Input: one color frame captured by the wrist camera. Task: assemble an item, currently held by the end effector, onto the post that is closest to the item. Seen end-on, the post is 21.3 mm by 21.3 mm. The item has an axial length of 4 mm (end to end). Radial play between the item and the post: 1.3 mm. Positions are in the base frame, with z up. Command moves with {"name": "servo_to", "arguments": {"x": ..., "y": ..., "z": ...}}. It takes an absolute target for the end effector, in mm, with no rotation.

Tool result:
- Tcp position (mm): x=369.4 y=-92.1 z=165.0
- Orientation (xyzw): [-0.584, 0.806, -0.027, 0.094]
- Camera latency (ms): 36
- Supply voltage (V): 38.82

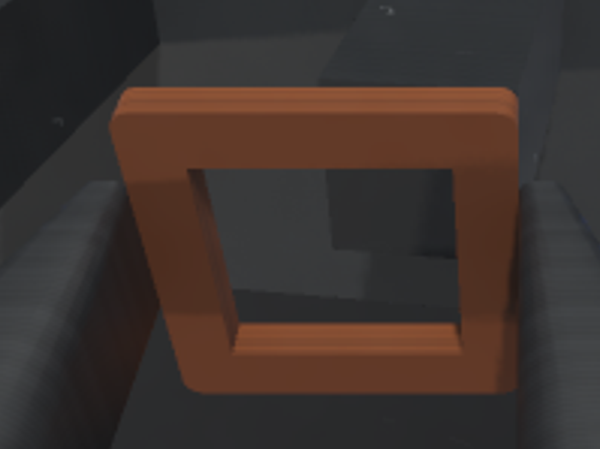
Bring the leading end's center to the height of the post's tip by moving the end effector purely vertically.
{"name": "servo_to", "arguments": {"x": 369.4, "y": -92.1, "z": 149.2}}
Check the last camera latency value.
36 ms
